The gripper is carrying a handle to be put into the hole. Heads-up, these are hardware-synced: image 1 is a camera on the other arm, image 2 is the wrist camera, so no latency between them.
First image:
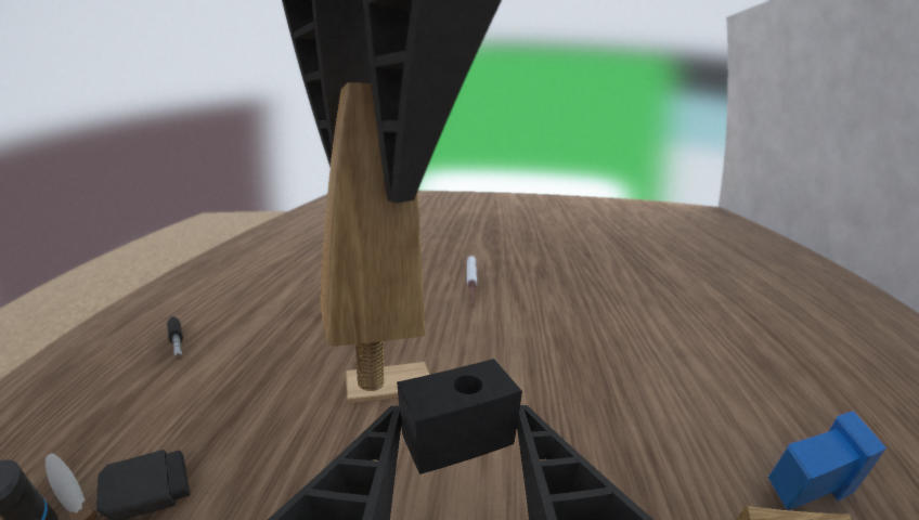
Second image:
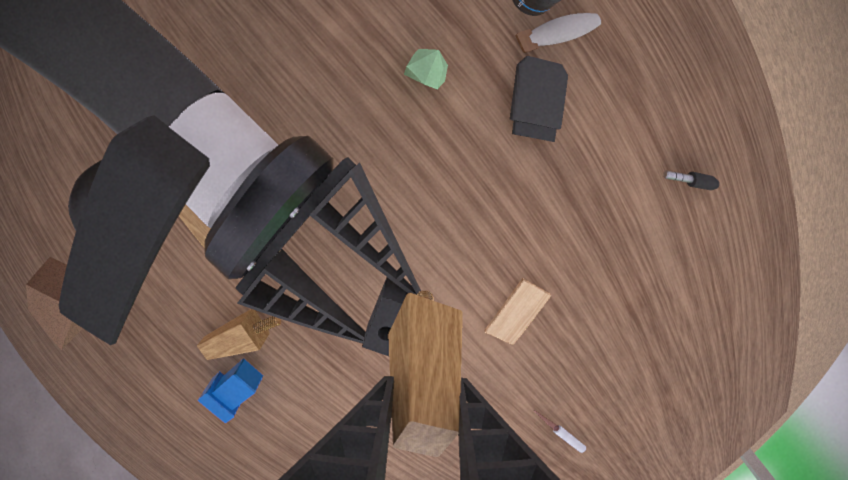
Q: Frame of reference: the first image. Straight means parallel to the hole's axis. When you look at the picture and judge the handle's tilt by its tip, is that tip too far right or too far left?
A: The tip is too far left.
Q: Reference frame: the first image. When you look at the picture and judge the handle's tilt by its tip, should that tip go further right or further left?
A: The tip should go further right.
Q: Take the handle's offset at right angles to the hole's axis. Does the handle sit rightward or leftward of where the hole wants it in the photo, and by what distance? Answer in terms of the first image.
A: Leftward, 28.1 mm
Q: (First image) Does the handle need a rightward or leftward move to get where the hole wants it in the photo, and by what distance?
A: Rightward, 28.1 mm
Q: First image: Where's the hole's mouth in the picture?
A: (468, 384)
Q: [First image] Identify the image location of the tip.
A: (370, 383)
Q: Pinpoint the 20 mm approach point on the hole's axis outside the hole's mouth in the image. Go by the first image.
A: (470, 326)
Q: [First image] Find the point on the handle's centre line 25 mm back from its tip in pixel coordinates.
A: (368, 306)
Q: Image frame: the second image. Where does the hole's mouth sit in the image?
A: (386, 333)
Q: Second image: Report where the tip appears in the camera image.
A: (424, 297)
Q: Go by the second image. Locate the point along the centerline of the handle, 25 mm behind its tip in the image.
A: (424, 329)
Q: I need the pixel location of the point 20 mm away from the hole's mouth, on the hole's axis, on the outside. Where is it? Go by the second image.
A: (382, 357)
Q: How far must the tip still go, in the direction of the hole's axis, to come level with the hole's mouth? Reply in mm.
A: 0.4 mm
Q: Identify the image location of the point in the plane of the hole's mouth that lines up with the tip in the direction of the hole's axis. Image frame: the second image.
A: (424, 296)
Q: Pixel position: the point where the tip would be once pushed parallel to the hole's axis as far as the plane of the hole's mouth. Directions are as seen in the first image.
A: (370, 384)
